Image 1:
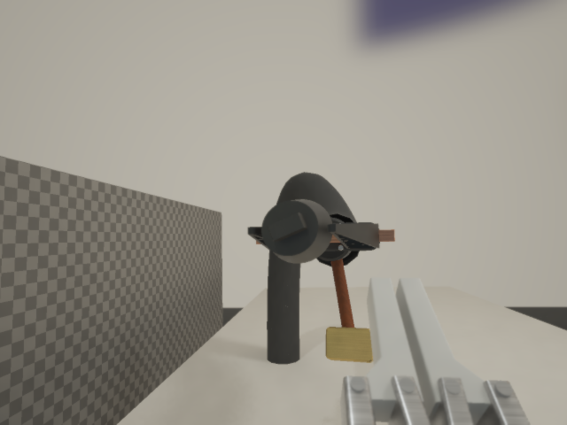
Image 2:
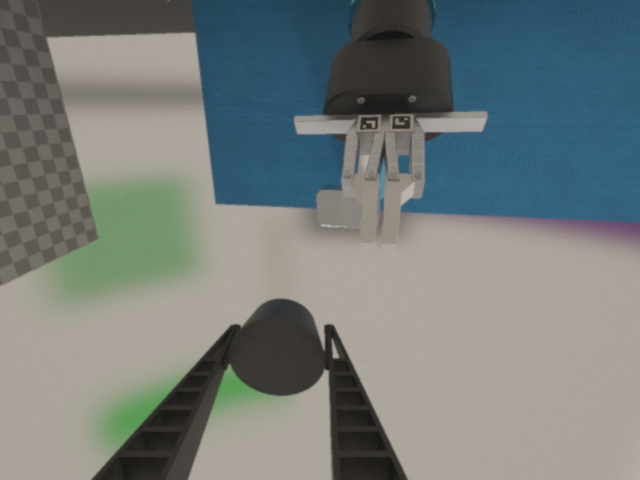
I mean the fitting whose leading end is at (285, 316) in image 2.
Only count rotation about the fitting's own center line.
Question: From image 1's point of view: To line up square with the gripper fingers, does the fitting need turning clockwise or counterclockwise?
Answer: Clockwise
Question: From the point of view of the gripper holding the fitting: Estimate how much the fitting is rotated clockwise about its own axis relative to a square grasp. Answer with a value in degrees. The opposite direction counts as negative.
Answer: 21
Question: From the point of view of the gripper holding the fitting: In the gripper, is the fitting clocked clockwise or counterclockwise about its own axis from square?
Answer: Clockwise
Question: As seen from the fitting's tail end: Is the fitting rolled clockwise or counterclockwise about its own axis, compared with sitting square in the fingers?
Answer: Clockwise
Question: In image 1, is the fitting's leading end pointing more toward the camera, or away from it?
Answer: Toward
